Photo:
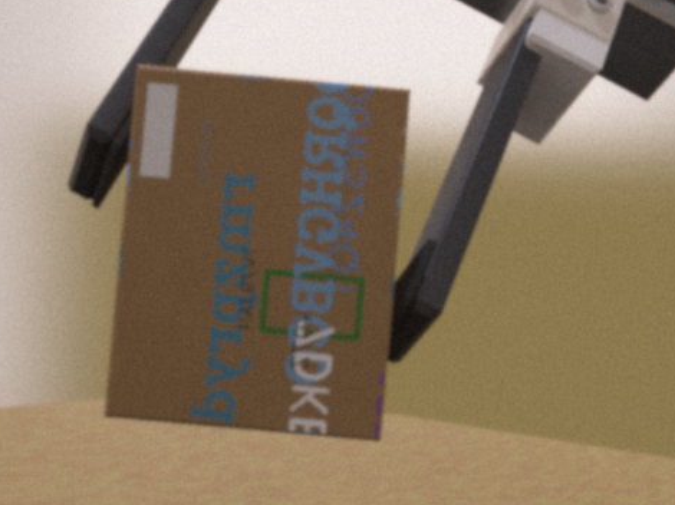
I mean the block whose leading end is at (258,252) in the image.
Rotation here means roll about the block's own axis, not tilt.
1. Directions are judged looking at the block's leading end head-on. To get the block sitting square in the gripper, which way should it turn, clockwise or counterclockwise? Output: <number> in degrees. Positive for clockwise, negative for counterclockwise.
23
